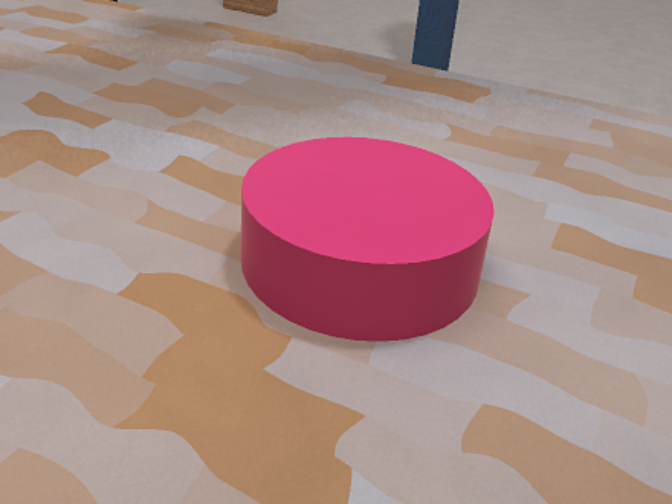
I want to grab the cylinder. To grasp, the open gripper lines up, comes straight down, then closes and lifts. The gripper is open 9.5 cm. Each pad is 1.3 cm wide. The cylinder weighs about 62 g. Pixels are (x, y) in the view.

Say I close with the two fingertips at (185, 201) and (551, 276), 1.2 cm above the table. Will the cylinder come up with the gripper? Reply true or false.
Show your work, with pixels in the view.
Way in: clear.
The fingers overlap it by 1.0 cm from their tips.
Width at the pads: 6.3 cm
Once gripped, the pads press on it head-on.
Weight: about 62 g
Center of mass: (362, 225), 0.7 cm horizontally from the middle of where it's gripped
The pads can hold that.
Answer: true
